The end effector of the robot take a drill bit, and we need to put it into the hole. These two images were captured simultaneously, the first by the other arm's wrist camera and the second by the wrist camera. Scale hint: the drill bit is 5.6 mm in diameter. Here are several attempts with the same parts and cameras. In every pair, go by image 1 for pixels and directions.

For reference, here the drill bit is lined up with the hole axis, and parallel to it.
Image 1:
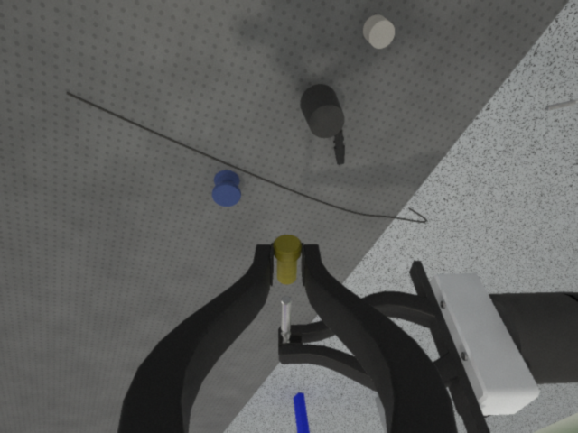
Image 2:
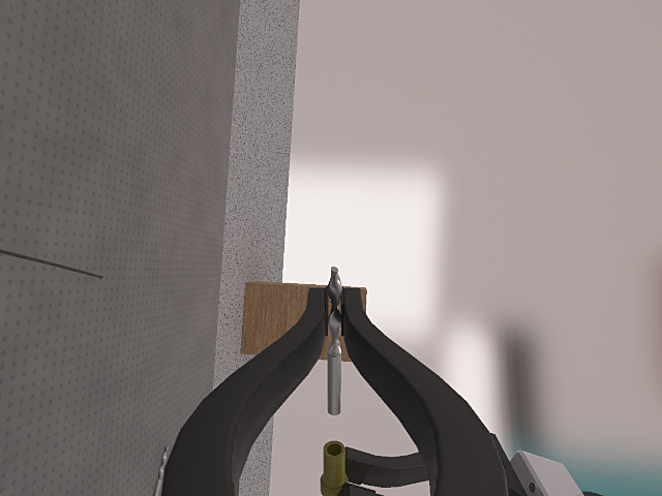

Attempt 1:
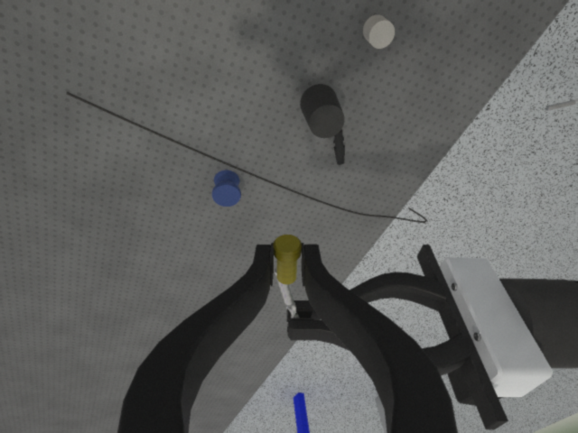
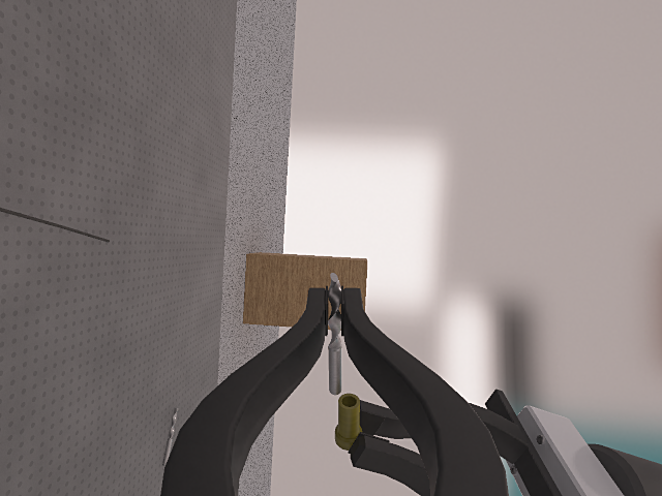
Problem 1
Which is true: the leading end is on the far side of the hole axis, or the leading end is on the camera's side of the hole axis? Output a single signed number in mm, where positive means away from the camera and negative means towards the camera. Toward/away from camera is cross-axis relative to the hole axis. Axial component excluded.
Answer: 6.0
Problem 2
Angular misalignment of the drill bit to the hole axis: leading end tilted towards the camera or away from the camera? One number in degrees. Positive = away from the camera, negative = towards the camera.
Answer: -1
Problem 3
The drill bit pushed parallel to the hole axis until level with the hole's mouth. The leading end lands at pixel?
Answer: [279, 266]
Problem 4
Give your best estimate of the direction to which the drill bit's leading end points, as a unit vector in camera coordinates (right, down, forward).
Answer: [-0.17, -0.70, -0.69]

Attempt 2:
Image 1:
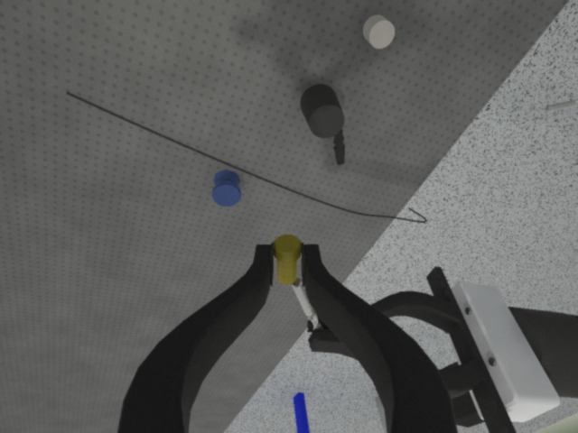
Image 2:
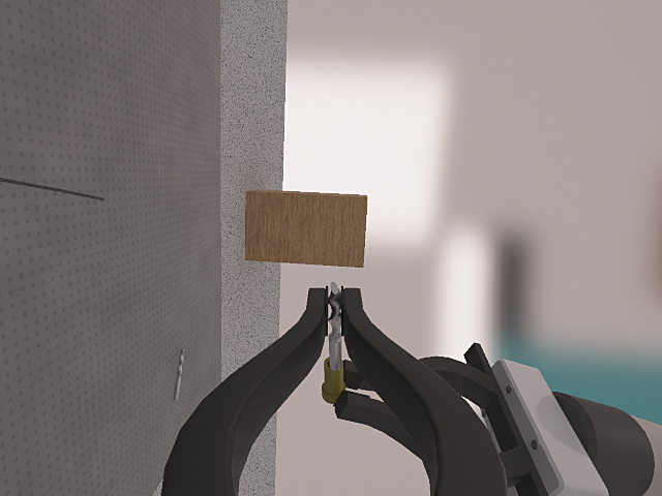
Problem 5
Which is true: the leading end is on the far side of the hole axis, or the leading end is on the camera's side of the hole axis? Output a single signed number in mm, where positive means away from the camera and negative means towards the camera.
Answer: -0.6
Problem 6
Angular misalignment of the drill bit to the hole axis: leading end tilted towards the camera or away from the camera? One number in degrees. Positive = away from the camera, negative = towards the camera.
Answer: -2
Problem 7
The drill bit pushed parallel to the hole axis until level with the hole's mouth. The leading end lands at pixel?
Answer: [296, 277]
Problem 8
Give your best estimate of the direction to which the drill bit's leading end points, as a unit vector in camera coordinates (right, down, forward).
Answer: [-0.27, -0.69, -0.67]

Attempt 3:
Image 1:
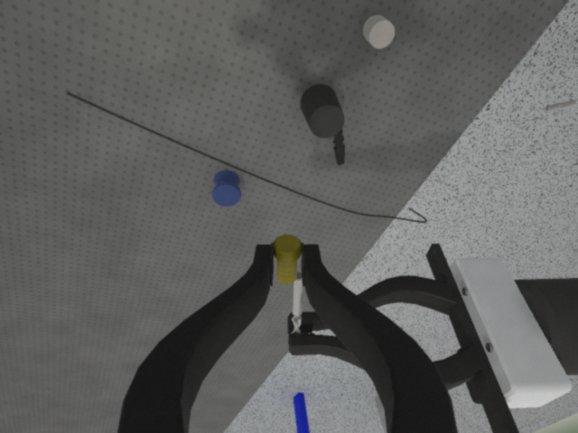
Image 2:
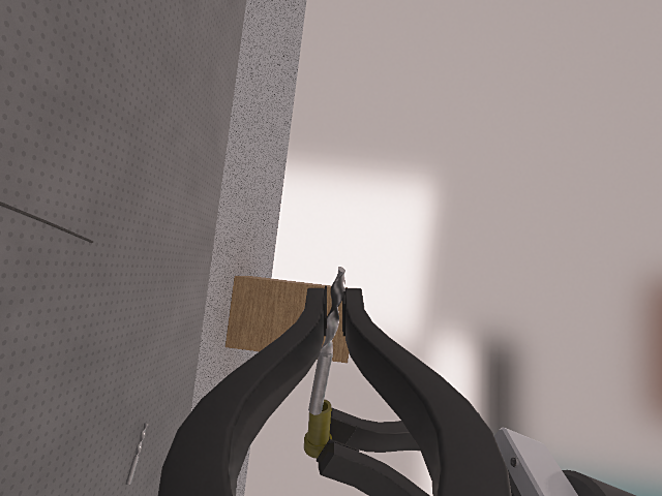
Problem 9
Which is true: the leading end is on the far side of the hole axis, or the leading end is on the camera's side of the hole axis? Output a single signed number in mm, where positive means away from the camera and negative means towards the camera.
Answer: 2.8
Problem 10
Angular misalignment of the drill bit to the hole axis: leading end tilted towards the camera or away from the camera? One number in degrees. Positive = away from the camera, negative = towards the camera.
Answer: 6
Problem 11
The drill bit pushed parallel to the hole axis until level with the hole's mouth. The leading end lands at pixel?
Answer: [299, 272]
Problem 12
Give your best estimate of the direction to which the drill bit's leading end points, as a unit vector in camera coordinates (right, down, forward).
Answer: [0.02, -0.79, -0.61]

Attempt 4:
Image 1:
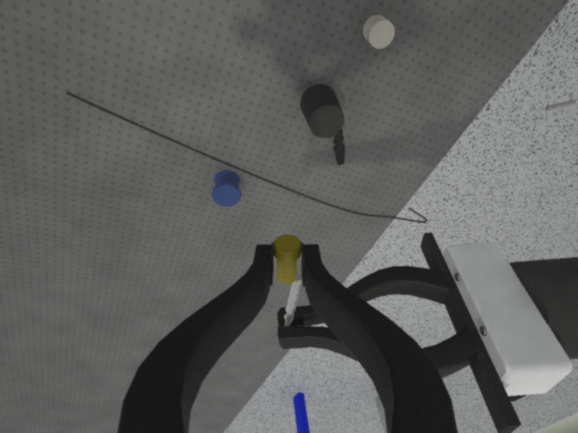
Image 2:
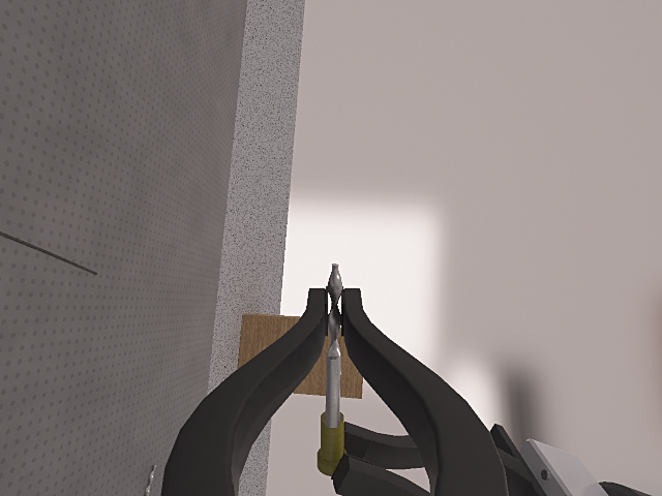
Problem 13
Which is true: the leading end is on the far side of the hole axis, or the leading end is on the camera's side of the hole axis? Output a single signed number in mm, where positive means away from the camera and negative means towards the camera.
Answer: 0.4
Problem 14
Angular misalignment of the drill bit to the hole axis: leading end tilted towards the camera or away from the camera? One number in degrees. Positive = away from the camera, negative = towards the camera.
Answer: 1
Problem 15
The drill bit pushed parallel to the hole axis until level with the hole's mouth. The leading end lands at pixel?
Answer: [297, 276]
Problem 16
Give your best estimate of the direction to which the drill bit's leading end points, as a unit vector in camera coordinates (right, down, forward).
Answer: [0.12, -0.73, -0.67]
